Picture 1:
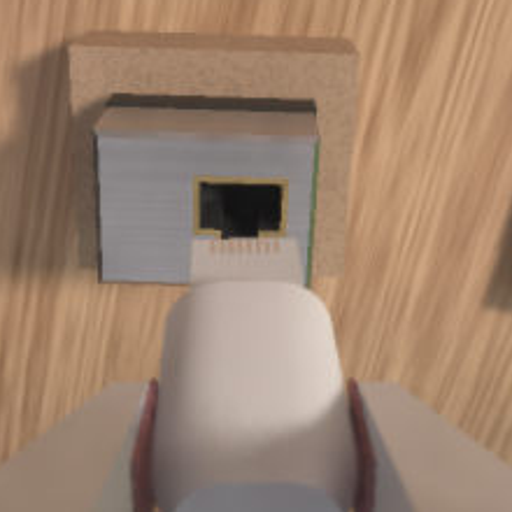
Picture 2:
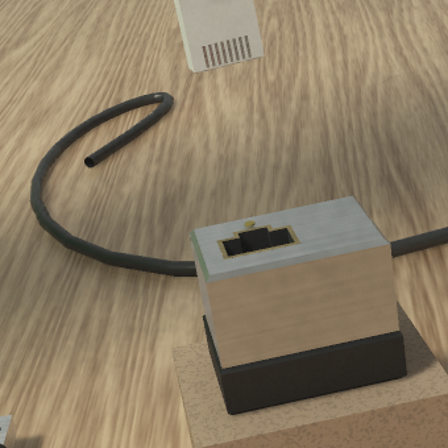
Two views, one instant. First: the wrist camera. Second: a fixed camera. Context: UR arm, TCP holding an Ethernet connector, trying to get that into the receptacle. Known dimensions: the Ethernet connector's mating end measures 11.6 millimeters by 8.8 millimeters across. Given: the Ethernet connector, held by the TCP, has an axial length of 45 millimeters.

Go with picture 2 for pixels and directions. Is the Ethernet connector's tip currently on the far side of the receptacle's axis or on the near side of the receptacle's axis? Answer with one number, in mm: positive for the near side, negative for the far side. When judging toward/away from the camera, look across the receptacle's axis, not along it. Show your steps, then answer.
Picture 2: tip at (226, 63), receptacle at (257, 242)
Picture 1: tip at (244, 264), receptacle at (240, 207)
Let g be the gap along the axis, d the offset away from picture 2's camera, and s the offset to the right in picture 2
s ≈ -0.5 mm
In picture 2 it looks 29.6 mm out along the axis: 0.92 g + 0.4 d = 29.6
In picture 1 it looks 6.4 mm out along the axis: 0.27 g + 0.96 d - 0.1 s = 6.4
Solving: g = 33.4 mm, d = -2.8 mm
Answer: 2.8
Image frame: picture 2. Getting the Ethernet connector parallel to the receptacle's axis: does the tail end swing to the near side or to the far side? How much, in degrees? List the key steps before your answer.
Tip at (226, 63)
10 mm back along its center line: (213, 1)
If it were straight, that would be at (216, 1)
The difference has a component of 1.5 px to the far side
At about 1.34 px/mm, that's 1.5 / 1.34 = 1.1 mm
Its tail end leans asin(1.1 / 10) = 6° that way, so its tip points to the near side
Answer: Near side, 6°
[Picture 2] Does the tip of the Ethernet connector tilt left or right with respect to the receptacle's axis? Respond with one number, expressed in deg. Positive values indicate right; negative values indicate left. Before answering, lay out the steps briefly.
Tip at (226, 63)
10 mm back along its center line: (213, 1)
If it were straight, that would be at (216, 1)
The difference has a component of 3.0 px left
At about 6.28 px/mm, that's 3.0 / 6.28 = 0.5 mm
Its tail end leans asin(0.5 / 10) = 3° that way, so its tip points right
Answer: 3
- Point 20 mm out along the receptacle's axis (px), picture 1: (238, 250)
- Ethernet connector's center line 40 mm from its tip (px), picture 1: (255, 487)
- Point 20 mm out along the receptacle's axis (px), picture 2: (240, 136)
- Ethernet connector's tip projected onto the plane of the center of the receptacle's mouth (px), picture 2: (256, 249)
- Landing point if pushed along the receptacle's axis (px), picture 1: (246, 187)
